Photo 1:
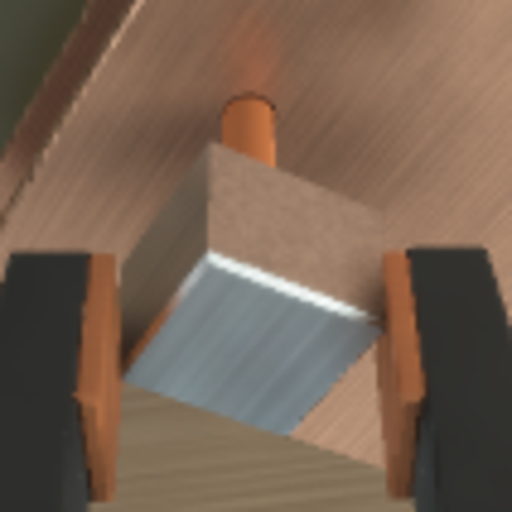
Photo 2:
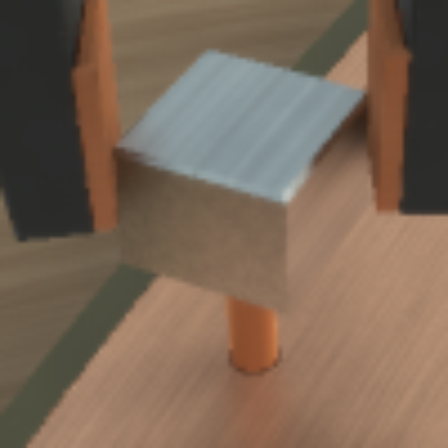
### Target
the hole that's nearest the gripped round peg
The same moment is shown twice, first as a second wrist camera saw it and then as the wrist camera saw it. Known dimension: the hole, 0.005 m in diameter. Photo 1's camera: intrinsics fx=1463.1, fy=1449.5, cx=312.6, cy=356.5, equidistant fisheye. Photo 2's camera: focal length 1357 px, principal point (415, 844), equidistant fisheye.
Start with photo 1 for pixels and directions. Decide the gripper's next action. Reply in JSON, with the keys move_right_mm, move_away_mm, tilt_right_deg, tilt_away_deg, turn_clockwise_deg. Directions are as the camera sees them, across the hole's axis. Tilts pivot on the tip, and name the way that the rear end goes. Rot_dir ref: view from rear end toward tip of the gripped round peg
{"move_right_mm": 0.1, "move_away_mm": 0.0, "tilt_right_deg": 0, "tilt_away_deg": 0, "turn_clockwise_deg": 0}
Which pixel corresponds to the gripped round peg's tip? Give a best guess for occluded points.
(248, 117)
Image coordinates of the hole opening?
(248, 116)
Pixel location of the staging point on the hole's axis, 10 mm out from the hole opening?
(249, 189)
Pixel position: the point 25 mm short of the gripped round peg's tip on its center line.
(249, 321)
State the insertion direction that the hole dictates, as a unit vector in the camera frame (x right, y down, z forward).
[-0.04, -0.74, 0.67]
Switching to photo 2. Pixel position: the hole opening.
(254, 355)
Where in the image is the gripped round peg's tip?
(253, 354)
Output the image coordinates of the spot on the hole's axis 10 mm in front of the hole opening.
(250, 280)
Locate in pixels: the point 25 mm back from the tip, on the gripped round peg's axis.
(244, 150)
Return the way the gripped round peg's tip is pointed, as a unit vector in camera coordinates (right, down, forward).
[-0.06, 0.37, 0.93]
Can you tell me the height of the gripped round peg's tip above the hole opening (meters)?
0.0002 m
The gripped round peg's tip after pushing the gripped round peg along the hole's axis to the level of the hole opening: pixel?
(253, 355)
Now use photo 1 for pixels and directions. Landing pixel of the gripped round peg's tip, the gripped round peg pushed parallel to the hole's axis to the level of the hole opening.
(248, 116)
